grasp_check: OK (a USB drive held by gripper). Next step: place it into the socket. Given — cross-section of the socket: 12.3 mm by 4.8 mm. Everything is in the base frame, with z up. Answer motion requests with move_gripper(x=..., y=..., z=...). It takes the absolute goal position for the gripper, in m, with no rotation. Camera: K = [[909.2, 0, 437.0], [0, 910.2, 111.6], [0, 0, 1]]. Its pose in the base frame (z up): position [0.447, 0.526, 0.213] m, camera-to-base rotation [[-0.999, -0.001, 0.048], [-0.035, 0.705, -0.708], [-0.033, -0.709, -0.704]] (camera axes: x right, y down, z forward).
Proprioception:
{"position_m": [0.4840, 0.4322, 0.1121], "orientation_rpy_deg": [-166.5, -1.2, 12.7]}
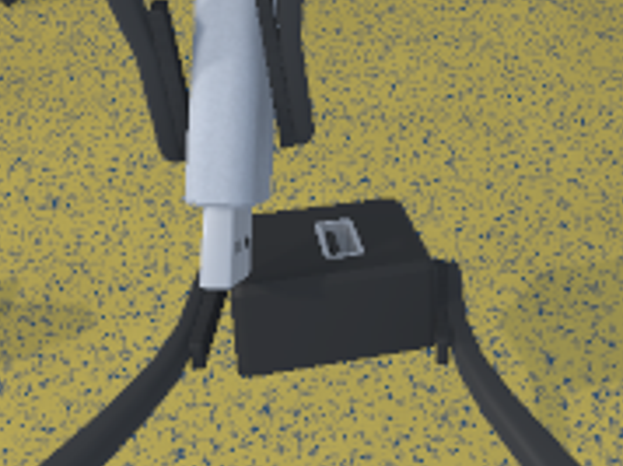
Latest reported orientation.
[-166.5, -1.2, 12.7]
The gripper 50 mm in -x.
move_gripper(x=0.4340, y=0.4322, z=0.1121)
